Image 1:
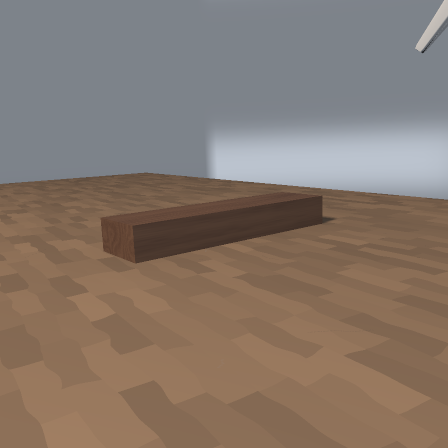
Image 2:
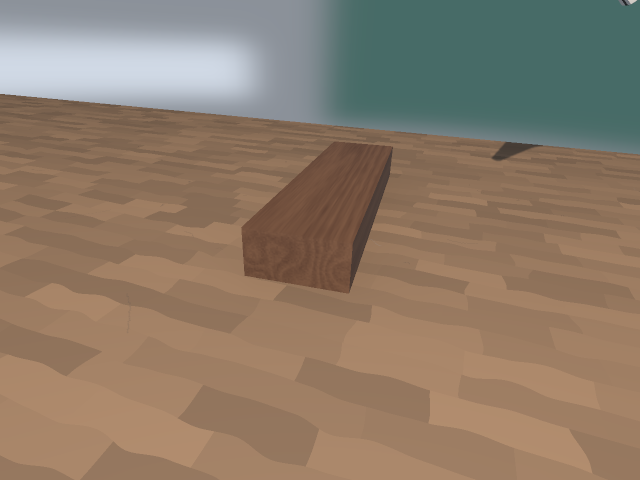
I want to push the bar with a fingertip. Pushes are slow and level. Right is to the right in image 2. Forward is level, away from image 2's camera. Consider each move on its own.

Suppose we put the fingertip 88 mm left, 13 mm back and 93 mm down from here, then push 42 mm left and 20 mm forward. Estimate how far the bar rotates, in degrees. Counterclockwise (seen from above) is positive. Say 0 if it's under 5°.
19

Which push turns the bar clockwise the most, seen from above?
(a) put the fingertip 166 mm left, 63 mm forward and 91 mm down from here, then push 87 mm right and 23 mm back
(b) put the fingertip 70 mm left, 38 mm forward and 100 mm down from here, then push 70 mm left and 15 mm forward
(a)

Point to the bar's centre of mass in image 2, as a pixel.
(339, 193)

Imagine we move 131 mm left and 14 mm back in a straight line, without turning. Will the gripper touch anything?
No

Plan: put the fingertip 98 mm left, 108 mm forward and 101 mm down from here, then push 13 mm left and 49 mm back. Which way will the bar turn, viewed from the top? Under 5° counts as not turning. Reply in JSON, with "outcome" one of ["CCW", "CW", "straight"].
{"outcome": "straight"}

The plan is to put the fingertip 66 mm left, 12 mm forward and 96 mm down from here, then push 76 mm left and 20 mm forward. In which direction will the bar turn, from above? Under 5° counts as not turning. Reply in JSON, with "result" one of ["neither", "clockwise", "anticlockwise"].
{"result": "anticlockwise"}
